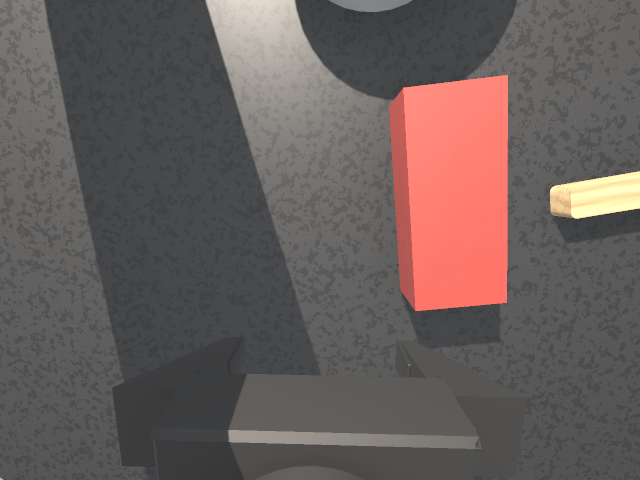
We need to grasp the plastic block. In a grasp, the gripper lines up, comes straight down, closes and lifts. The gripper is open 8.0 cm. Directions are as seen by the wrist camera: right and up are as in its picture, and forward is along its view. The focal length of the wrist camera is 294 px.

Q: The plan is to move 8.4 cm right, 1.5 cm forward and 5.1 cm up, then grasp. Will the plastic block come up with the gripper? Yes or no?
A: No
